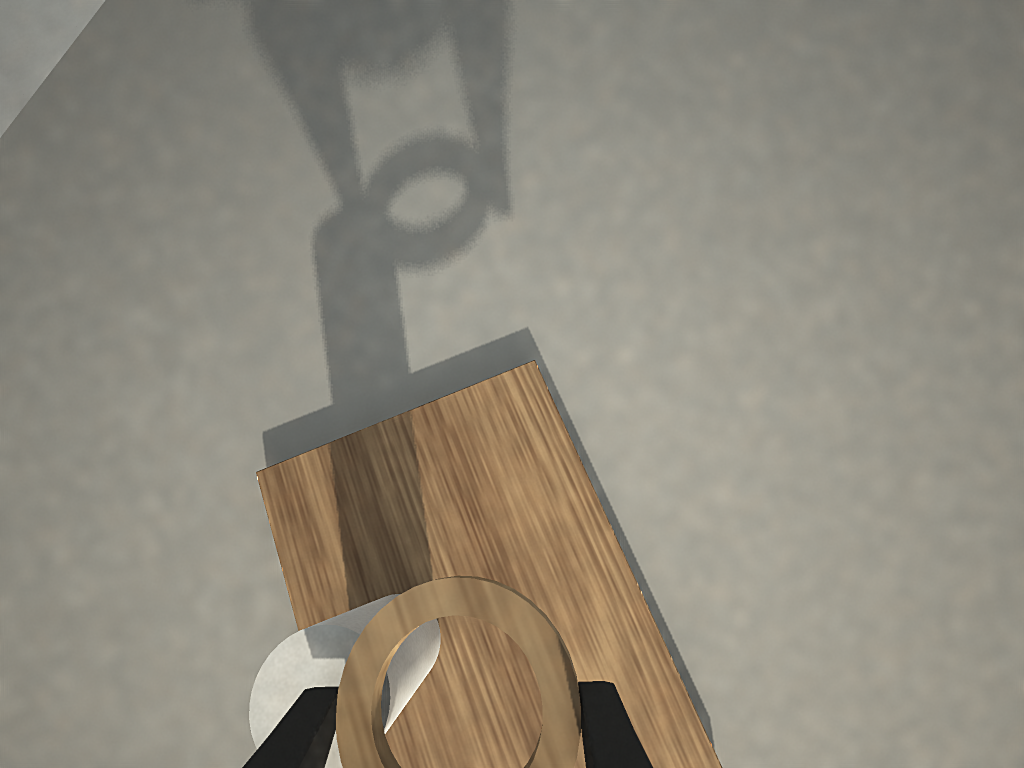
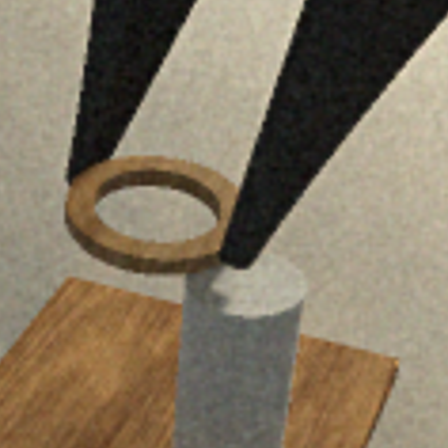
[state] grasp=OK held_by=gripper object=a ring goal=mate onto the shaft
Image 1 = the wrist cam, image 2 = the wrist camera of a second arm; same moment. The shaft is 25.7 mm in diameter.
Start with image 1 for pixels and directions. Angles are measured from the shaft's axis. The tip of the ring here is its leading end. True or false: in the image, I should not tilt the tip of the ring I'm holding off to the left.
False
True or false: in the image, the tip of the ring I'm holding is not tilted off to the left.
True
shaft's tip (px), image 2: (245, 281)
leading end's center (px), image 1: (461, 701)
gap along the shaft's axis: 4.1 mm
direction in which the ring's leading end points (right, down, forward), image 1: [0.11, 0.28, 0.95]
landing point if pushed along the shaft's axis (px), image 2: (153, 236)
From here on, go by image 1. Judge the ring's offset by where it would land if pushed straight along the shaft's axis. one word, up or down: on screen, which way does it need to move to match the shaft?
down
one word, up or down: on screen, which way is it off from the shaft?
up
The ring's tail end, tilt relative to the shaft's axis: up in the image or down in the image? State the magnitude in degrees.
down, 1 degree
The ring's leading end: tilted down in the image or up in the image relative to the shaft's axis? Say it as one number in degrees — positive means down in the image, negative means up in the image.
-1
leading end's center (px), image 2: (154, 221)
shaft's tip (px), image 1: (319, 701)
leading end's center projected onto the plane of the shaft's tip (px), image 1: (463, 694)
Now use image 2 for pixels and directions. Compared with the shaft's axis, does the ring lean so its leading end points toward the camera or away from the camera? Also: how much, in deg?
away, 3 degrees
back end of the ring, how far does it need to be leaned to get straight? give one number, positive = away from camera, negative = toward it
+3°
